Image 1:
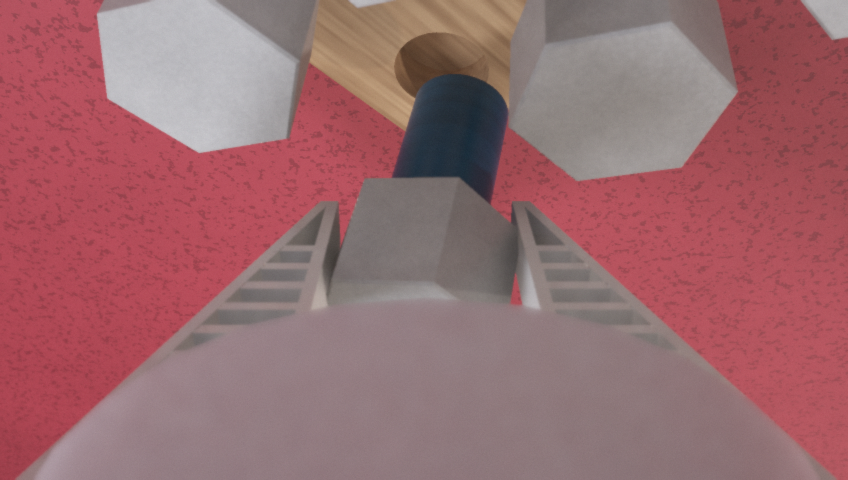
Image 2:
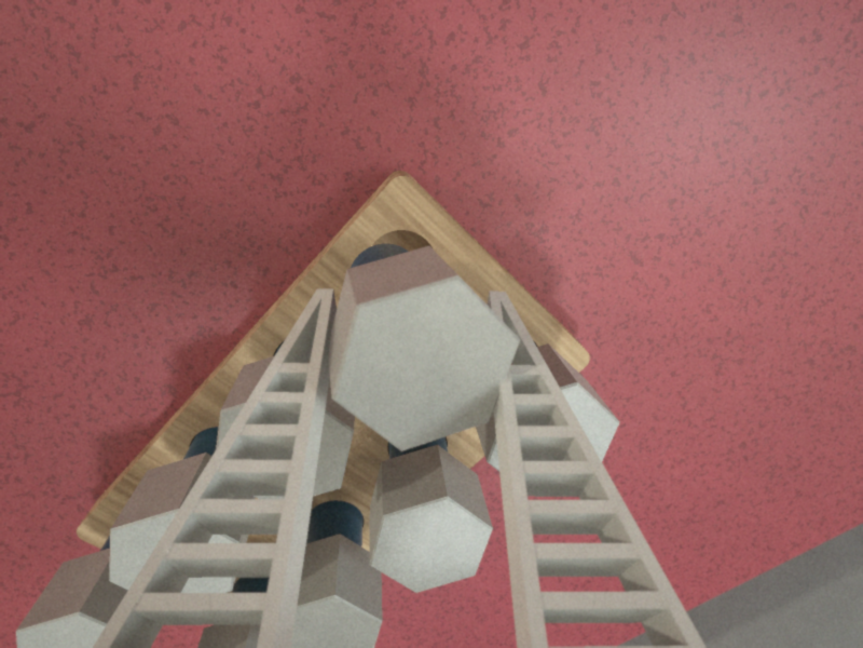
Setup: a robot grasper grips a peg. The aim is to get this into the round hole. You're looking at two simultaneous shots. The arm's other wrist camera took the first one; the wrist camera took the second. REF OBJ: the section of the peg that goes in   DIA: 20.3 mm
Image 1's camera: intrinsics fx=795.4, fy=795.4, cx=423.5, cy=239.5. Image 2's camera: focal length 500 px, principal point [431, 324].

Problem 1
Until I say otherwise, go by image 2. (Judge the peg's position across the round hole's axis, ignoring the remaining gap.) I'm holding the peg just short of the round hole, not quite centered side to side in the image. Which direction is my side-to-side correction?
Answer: Rightward.
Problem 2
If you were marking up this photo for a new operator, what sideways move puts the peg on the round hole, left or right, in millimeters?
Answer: Right, 5.5 mm
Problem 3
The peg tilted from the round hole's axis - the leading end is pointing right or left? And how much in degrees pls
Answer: 7° left
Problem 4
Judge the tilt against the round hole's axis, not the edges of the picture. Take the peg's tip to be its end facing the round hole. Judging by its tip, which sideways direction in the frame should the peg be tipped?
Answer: Right
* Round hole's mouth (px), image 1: [441, 70]
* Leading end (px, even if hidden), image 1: [462, 103]
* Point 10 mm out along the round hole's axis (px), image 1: [438, 101]
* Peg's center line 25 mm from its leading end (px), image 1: [440, 191]
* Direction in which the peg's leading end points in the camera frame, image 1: [0.20, -0.79, 0.58]
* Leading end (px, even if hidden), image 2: [384, 277]
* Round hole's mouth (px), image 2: [401, 265]
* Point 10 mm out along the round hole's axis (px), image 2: [403, 275]
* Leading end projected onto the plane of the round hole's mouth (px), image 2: [383, 266]
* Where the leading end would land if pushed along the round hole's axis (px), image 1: [465, 70]
